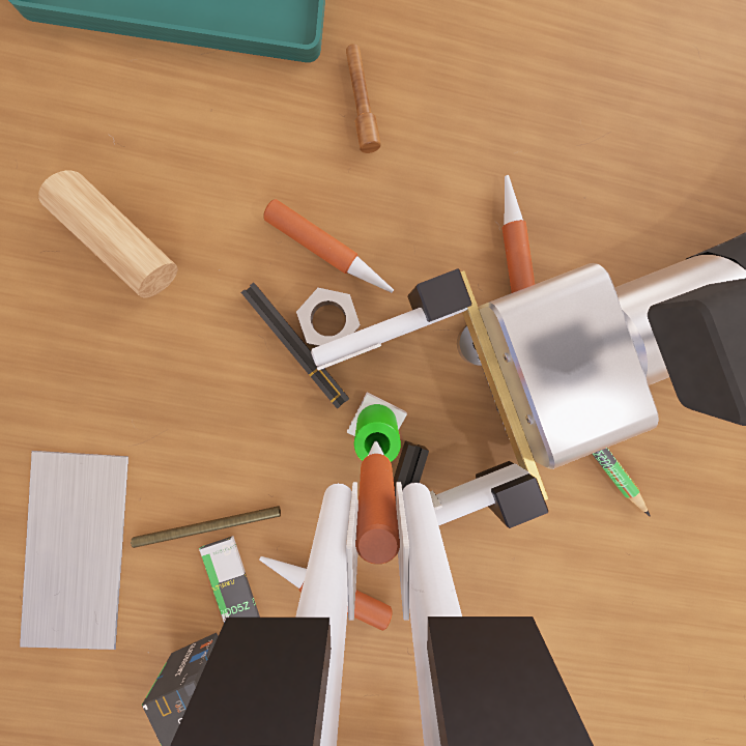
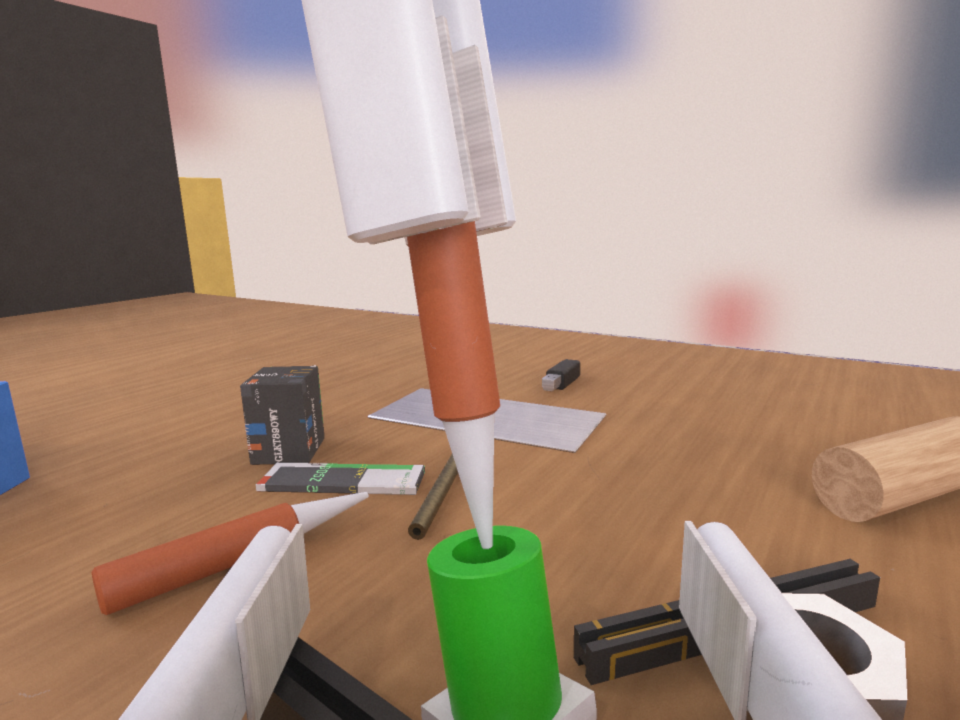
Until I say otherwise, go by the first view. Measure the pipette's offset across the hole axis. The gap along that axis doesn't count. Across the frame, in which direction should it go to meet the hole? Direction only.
right
